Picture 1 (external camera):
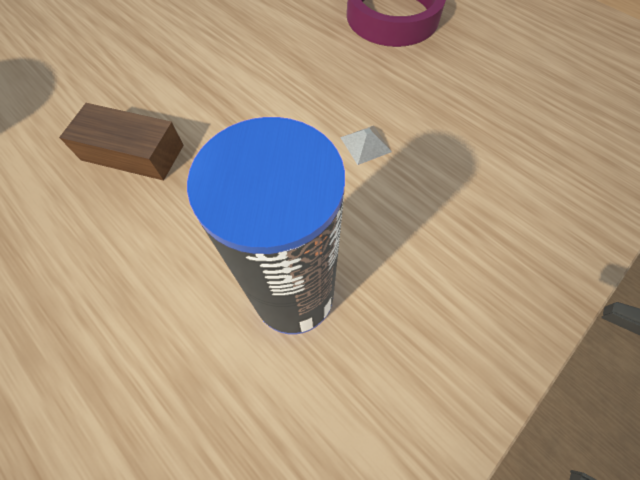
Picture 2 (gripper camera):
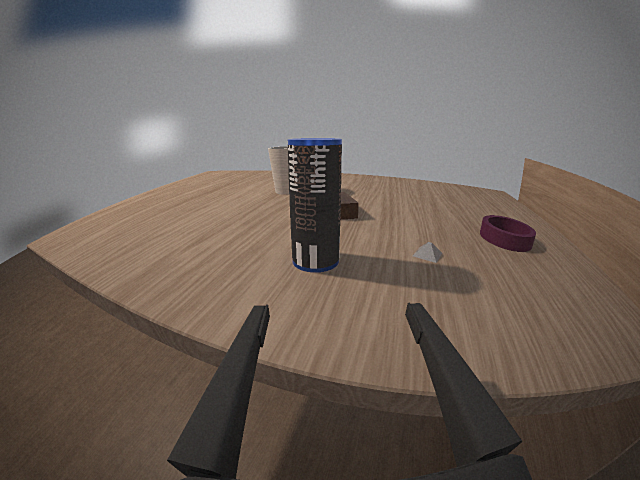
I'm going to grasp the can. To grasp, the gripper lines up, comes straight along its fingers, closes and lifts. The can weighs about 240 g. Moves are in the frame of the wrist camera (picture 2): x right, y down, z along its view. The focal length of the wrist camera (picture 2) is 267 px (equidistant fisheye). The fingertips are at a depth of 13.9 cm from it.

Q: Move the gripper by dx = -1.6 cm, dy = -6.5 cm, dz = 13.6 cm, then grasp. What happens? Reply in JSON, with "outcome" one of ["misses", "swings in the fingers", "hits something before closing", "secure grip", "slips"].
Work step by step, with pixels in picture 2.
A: Open fingertips: (278, 214) and (350, 214)
Their height above the table: 5.7 cm
Way in: clear.
The fingers overlap it by 2.1 cm from their tips.
Width at the pads: 5.1 cm
Once gripped, the pads press on it about 15° from head-on.
Weight: about 240 g
Center of mass: (315, 203)
The pads can hold that.
Answer: {"outcome": "secure grip"}

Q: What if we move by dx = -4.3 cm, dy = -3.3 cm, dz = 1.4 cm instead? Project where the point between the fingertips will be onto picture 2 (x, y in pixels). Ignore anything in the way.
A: (263, 249)

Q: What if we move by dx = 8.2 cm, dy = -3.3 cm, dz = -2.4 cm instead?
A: (500, 250)
